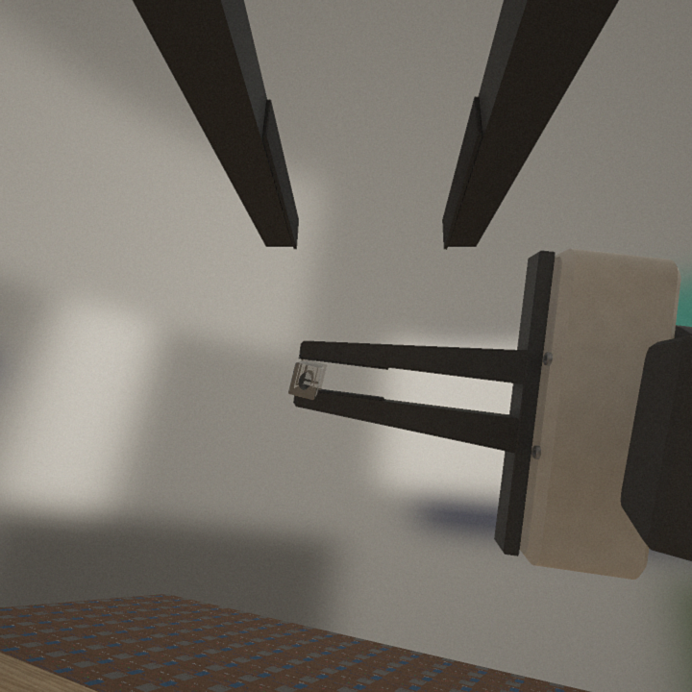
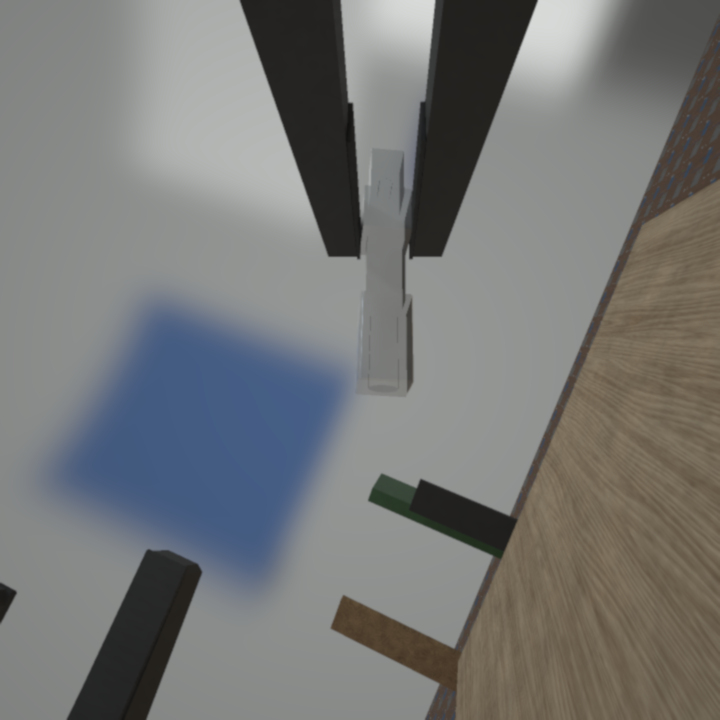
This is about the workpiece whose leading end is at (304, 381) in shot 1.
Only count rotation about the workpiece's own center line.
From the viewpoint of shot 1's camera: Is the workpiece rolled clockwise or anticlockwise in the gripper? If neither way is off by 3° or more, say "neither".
Clockwise
